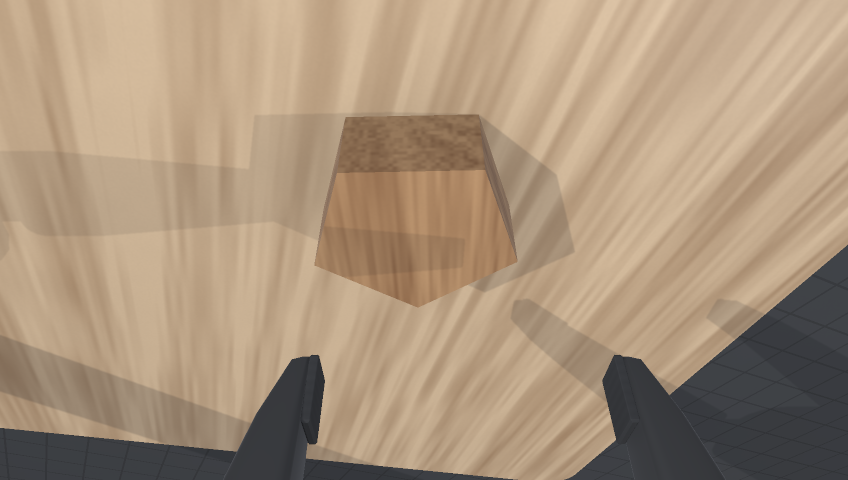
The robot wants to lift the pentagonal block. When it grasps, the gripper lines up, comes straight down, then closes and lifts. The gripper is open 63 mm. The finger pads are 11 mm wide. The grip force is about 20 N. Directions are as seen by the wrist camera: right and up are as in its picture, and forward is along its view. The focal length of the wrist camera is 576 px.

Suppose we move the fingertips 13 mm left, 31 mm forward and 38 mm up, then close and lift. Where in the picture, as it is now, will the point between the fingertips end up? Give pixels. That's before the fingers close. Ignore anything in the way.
(409, 203)

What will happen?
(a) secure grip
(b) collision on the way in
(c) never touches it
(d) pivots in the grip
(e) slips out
a

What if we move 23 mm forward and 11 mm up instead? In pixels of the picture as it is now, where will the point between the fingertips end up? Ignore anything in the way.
(459, 304)

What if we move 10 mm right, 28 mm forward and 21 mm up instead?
(495, 267)

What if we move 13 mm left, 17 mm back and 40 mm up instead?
(403, 175)
